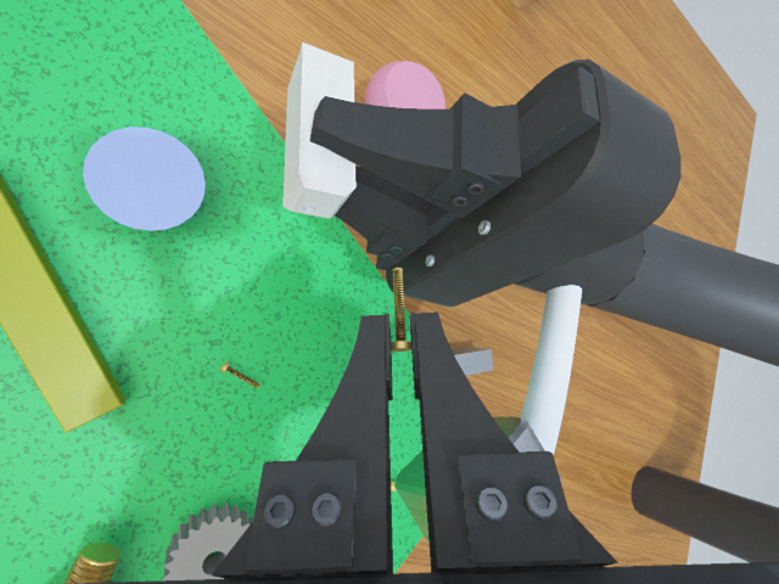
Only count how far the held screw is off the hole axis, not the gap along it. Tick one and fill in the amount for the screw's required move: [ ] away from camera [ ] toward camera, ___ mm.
Away from camera, 12.9 mm
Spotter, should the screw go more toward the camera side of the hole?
No
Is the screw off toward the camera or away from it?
toward
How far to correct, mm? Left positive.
26.6 mm
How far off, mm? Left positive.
-26.6 mm
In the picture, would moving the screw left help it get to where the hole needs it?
Yes
